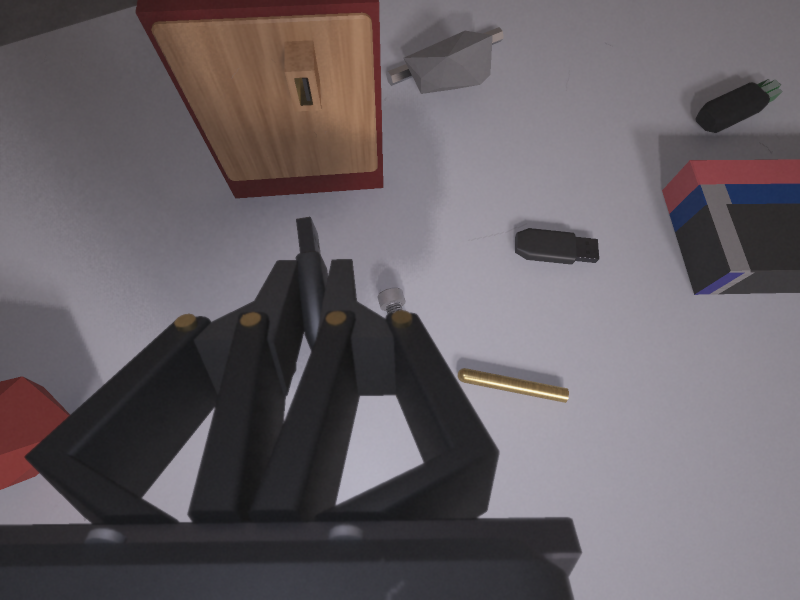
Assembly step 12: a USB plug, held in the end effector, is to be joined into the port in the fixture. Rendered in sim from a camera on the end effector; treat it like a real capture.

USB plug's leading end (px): (307, 226)
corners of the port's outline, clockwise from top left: (293, 78), (307, 77), (313, 105), (300, 105)
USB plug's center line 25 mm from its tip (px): (317, 302)
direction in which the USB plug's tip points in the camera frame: [-0.18, -0.94, 0.29]
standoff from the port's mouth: 56.1 mm
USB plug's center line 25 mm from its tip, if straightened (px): (309, 300)
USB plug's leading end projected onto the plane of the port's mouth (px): (303, 91)

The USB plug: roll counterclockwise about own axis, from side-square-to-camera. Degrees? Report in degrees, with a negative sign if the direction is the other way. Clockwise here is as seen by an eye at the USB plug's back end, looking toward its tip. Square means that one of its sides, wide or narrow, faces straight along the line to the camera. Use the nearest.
+8

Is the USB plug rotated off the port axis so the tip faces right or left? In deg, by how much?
left, 5°

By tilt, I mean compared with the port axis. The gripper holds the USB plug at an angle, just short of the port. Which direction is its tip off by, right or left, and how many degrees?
Left, 5 degrees

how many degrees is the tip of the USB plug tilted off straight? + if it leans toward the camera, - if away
+5°

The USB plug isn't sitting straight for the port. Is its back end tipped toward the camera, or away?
Away
